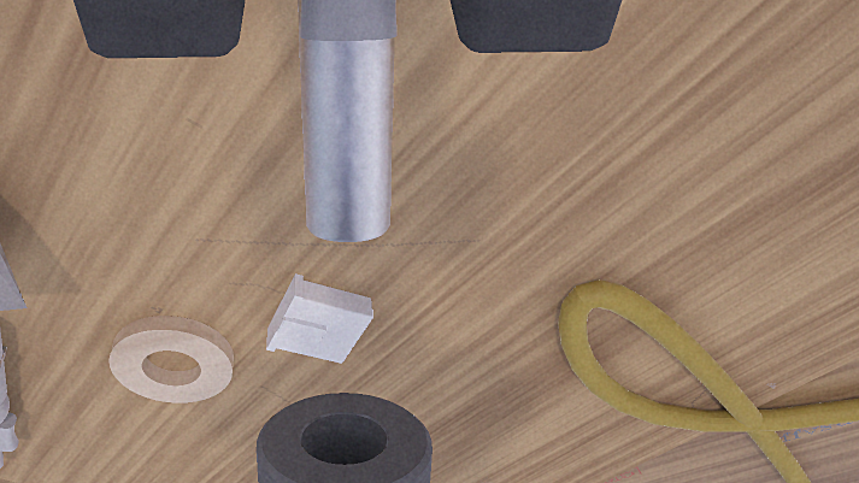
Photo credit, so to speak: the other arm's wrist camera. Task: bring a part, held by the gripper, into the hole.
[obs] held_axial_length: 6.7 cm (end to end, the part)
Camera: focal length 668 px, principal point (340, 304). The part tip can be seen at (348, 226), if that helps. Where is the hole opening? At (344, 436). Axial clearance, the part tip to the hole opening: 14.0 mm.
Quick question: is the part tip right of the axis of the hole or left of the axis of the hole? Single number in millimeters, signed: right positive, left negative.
+0.2
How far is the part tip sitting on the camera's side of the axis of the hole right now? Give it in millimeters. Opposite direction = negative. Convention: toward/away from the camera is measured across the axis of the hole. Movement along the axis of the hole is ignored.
-5.8
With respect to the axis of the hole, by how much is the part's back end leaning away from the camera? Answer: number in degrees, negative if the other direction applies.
-4
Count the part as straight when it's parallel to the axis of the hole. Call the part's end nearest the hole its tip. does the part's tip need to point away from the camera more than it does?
no
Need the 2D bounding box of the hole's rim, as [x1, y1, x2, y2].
[301, 412, 386, 463]
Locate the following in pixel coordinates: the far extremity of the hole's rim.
(344, 412)
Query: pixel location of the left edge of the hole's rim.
(301, 436)
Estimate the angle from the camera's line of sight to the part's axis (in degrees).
68
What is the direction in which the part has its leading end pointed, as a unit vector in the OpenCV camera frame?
[0.01, 0.88, 0.48]
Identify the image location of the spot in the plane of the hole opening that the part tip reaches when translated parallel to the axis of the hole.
(347, 394)
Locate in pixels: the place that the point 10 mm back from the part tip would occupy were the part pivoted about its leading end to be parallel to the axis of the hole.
(349, 80)
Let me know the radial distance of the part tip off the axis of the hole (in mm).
5.8
